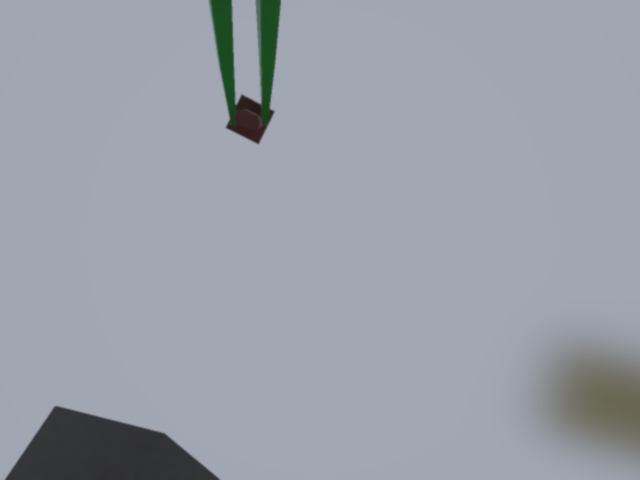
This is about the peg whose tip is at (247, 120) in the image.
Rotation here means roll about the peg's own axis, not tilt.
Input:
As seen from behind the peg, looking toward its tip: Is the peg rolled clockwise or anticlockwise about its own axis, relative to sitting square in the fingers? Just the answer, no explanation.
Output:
anticlockwise
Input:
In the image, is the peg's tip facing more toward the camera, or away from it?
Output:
toward
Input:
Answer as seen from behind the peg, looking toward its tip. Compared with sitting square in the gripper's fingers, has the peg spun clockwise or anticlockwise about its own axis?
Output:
anticlockwise
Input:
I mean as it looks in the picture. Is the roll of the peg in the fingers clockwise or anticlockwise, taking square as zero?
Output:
clockwise
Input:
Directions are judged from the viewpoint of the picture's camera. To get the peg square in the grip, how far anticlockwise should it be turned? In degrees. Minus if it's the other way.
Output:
29
